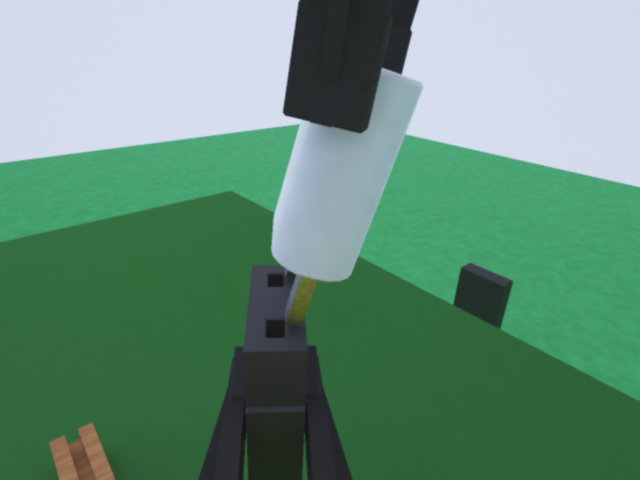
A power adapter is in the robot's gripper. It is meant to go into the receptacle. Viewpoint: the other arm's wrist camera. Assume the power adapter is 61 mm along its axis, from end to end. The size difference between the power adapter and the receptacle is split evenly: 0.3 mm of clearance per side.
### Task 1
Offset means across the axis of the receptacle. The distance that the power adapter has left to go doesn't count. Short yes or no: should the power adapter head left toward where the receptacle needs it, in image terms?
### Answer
Yes

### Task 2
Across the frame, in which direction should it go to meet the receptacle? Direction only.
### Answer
left
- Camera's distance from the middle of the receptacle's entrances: 11.7 cm
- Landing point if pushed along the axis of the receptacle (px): (291, 297)
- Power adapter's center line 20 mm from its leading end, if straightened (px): (293, 229)

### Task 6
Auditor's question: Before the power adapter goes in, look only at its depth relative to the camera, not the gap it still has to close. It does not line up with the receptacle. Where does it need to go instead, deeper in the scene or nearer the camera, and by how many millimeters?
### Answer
Nearer the camera, 2.0 mm

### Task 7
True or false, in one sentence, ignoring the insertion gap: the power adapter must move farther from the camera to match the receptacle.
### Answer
False, it must not move farther from the camera.
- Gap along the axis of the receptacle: 0.7 mm
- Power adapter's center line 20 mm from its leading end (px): (313, 231)

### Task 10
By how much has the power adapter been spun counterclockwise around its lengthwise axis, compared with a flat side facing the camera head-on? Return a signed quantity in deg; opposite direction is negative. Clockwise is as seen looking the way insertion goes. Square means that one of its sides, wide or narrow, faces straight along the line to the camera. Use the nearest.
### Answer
+11

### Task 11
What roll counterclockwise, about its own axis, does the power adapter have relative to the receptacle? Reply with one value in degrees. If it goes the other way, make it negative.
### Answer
-1
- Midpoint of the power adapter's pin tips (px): (291, 295)

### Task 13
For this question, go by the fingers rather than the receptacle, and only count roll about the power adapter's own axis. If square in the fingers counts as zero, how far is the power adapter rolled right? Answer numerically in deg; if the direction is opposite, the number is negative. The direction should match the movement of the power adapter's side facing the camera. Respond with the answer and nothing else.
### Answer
+20
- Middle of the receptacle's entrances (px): (275, 301)
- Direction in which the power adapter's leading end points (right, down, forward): [-0.28, 0.87, 0.40]
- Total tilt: 15 degrees
